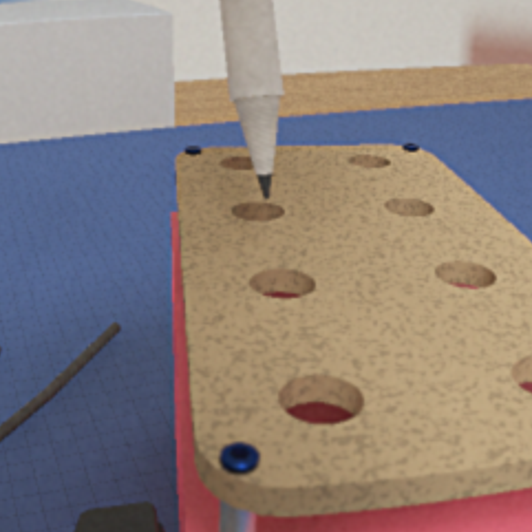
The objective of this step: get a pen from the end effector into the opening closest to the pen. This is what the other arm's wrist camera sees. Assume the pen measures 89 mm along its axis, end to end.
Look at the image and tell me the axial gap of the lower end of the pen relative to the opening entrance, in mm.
17.5
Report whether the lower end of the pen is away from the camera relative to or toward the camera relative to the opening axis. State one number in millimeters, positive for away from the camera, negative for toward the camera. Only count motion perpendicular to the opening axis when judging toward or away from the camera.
-1.7
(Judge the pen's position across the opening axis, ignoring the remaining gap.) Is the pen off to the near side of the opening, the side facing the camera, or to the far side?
near
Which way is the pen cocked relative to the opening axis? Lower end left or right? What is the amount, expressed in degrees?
7° right
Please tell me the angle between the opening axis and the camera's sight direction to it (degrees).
63
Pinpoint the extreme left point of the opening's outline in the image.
[249, 281]
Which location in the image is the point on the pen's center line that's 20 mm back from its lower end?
[255, 88]
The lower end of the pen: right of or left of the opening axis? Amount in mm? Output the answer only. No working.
3.5 mm left
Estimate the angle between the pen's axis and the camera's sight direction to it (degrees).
88
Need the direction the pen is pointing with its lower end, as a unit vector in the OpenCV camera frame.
[0.10, 1.00, 0.01]
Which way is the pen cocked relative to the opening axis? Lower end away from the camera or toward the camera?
Toward
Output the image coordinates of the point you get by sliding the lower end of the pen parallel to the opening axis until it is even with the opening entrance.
[263, 286]
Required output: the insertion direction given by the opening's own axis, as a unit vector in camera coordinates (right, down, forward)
[0.00, 0.94, 0.33]
